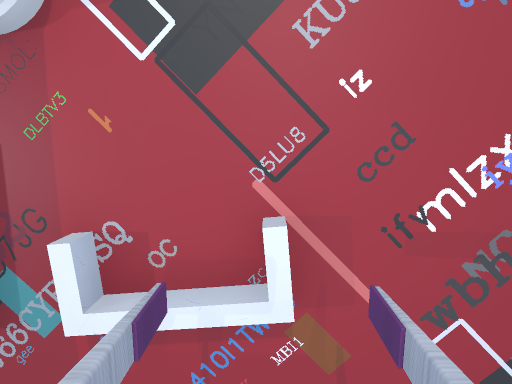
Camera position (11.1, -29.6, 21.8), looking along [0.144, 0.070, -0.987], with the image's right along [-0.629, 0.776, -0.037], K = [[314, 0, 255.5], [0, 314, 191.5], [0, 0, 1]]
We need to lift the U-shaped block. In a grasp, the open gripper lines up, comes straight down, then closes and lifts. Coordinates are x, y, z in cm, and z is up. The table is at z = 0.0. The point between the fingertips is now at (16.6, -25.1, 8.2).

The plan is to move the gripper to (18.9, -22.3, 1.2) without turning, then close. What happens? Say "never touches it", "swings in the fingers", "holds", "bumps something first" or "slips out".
bumps something first

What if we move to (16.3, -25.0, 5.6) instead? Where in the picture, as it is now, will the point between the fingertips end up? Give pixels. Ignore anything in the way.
(272, 272)

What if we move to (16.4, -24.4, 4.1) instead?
(278, 269)

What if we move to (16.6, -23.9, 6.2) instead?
(285, 294)

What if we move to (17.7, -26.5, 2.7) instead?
(239, 255)

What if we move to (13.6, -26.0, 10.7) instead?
(299, 260)

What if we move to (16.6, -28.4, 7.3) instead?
(213, 248)

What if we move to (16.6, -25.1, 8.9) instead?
(266, 306)

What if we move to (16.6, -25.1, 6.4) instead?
(267, 281)
